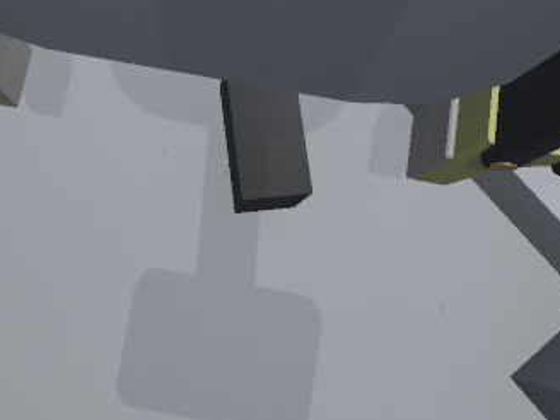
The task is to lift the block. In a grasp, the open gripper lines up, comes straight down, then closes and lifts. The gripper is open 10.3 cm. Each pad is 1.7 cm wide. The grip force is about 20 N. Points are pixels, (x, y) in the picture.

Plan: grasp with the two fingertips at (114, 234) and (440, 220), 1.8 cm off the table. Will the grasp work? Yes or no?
No
